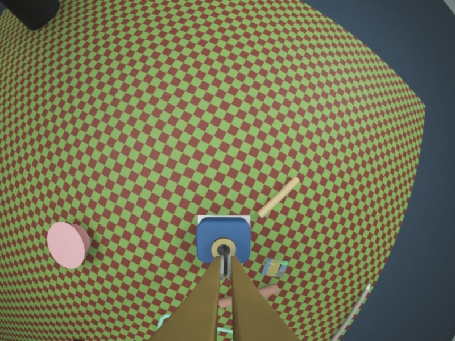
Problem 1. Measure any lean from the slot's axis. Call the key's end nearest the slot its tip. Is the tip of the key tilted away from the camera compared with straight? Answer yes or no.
yes
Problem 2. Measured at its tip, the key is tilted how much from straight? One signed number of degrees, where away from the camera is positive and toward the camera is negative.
+7.3°
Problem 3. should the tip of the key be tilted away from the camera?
no
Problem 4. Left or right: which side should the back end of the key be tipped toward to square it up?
Left
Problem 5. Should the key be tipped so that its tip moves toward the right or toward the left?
Its tip should move toward the right.
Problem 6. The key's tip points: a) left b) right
a
